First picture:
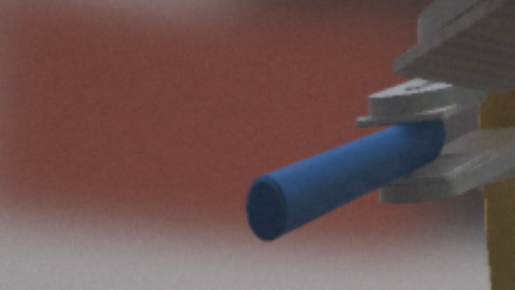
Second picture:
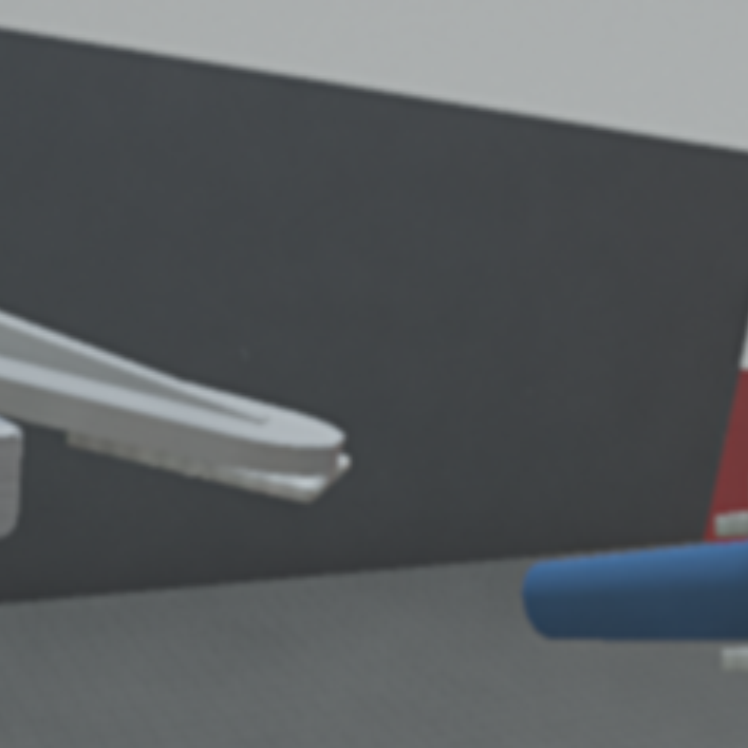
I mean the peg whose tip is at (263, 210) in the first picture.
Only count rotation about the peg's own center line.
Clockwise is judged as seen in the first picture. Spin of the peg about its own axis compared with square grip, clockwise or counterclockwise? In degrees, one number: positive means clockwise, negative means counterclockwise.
16
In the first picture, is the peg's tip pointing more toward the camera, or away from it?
Toward
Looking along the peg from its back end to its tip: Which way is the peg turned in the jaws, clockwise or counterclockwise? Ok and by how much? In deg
Counterclockwise, 16 deg
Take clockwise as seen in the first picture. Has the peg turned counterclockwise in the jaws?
No
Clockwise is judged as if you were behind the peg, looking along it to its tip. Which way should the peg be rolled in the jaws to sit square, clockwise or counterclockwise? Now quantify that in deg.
Clockwise, 16 deg
